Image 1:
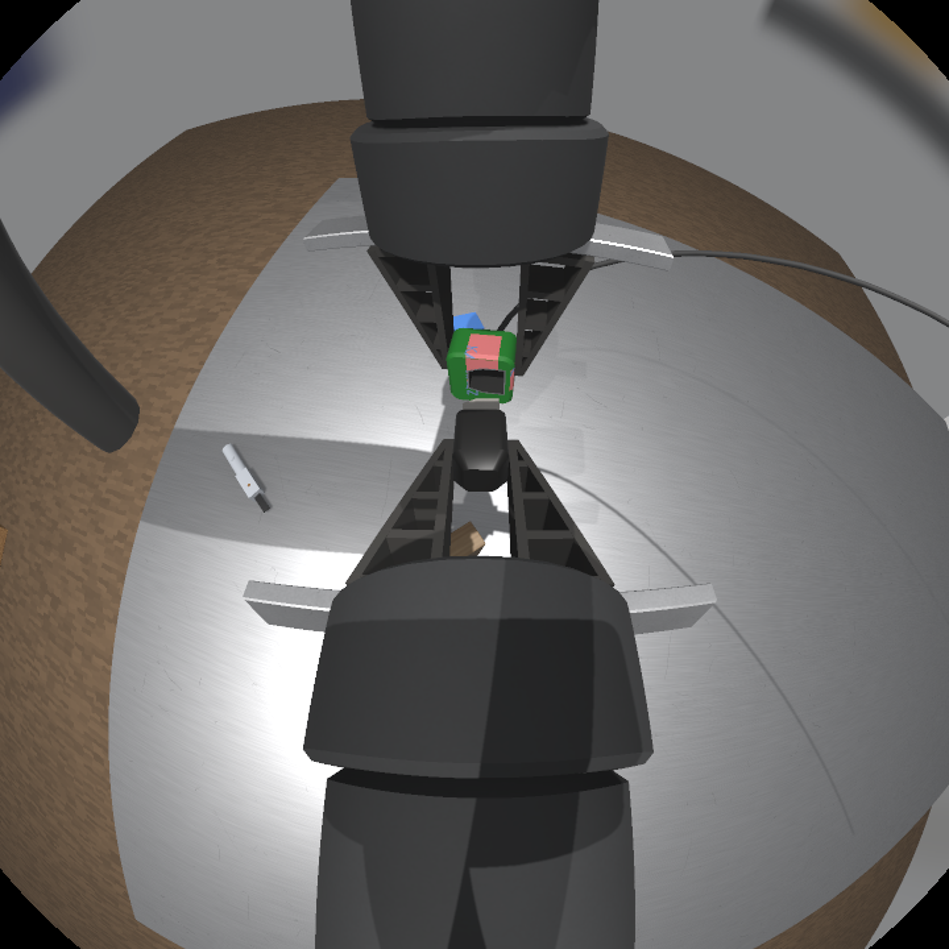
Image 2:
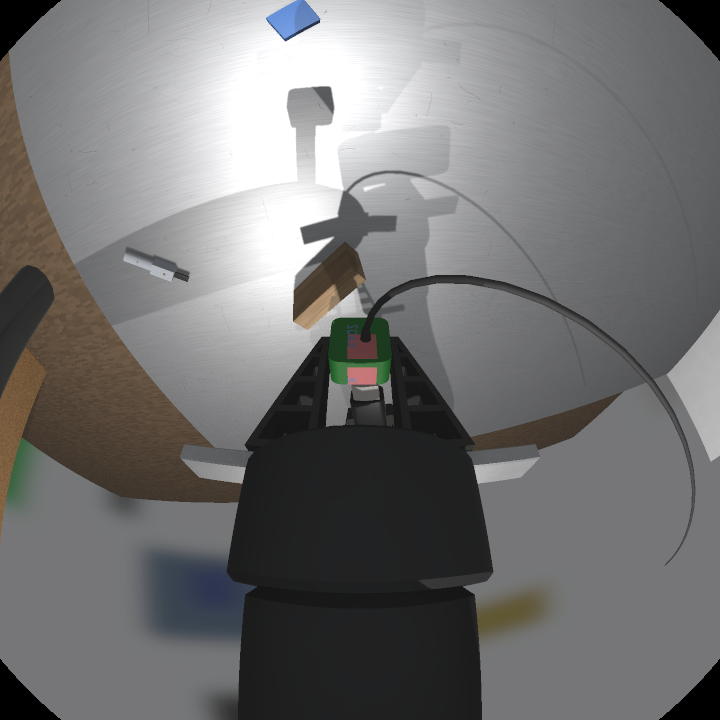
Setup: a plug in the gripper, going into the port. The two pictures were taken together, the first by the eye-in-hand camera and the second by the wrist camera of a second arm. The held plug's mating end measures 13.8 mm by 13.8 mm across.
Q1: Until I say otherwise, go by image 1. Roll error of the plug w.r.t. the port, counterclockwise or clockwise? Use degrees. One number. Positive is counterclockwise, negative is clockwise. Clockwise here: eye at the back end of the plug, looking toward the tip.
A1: 0
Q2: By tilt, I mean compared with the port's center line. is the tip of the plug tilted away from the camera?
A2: yes
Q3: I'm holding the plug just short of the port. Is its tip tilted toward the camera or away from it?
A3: Away from the camera.
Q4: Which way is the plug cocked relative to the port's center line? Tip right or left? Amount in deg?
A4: 6° left
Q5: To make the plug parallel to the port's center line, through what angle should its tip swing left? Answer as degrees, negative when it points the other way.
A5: -6
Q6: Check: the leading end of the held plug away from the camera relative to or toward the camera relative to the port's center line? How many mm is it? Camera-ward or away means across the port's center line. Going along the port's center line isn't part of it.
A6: 1.9 mm away
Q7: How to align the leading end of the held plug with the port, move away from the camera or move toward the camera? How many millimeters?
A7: 1.9 mm toward
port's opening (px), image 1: (486, 381)
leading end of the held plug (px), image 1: (480, 412)
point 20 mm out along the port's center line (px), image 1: (479, 420)
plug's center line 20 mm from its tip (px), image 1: (480, 445)
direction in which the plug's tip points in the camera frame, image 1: [0.01, -0.69, 0.72]
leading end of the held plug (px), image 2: (364, 379)
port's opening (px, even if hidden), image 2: (365, 363)
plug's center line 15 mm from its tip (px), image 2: (368, 402)
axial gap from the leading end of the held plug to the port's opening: 15.0 mm
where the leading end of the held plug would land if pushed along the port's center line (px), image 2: (364, 360)
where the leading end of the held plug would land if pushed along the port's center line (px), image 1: (486, 384)
